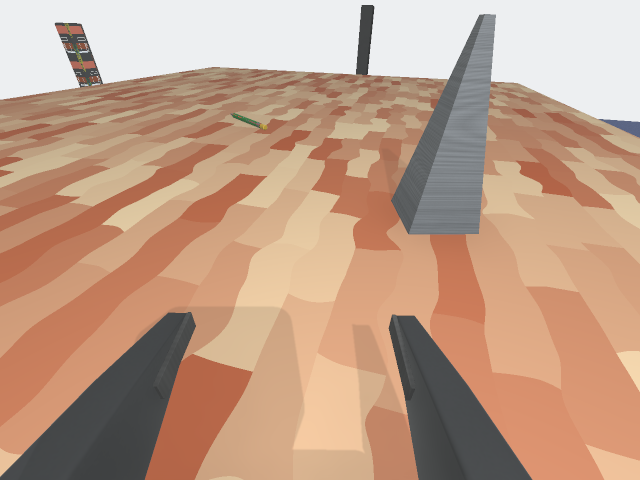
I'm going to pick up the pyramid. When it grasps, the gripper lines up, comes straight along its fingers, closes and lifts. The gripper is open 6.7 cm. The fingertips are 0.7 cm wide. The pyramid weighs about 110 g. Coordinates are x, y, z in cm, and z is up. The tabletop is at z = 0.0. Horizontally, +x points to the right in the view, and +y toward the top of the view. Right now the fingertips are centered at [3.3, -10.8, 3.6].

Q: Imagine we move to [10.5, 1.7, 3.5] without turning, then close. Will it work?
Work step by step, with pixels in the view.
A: Open fingertips: [361, 177] and [457, 179]
Their height above the table: 3.5 cm
Way in: a finger hits the pyramid at [463, 191].
Answer: No.

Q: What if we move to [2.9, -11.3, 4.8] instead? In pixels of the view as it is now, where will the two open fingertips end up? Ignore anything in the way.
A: [164, 302] and [385, 304]

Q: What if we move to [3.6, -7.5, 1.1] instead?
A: [237, 296] and [374, 298]

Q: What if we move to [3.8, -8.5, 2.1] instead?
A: [233, 297] and [385, 299]

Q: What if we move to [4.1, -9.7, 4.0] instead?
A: [224, 284] and [407, 287]
